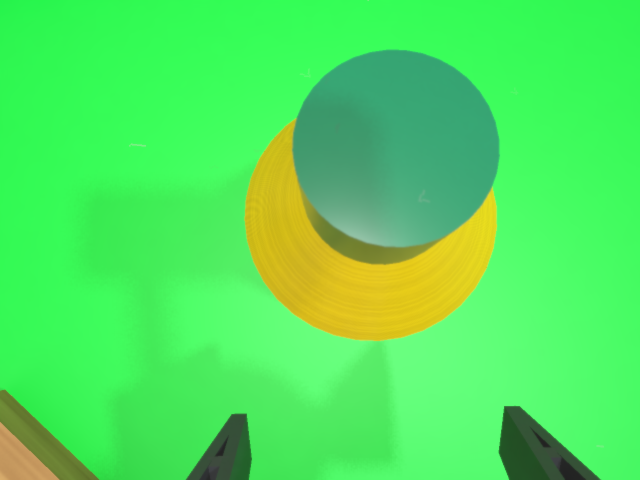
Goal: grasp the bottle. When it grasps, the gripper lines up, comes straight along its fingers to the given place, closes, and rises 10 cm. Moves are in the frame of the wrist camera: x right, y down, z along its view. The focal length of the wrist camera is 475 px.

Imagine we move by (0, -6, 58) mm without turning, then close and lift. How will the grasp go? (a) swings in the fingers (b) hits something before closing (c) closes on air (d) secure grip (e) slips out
c

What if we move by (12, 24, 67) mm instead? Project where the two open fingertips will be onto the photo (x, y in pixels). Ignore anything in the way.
(306, 425) and (467, 421)

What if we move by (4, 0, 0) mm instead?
(266, 436) and (518, 429)

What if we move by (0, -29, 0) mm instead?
(249, 321) and (501, 313)
